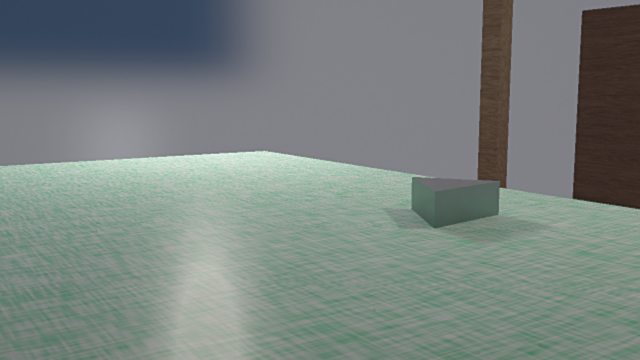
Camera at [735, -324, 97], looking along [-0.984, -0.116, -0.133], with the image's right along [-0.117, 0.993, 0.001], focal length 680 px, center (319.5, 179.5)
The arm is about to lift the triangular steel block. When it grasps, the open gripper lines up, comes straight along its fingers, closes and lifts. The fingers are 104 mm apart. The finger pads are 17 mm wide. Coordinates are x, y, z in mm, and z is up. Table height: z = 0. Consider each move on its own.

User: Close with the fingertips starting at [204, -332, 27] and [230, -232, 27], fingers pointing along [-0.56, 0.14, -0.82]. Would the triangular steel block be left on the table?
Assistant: Yes.

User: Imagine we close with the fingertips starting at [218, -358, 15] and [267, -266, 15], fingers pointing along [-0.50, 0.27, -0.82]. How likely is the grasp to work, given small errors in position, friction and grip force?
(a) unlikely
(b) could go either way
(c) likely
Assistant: b
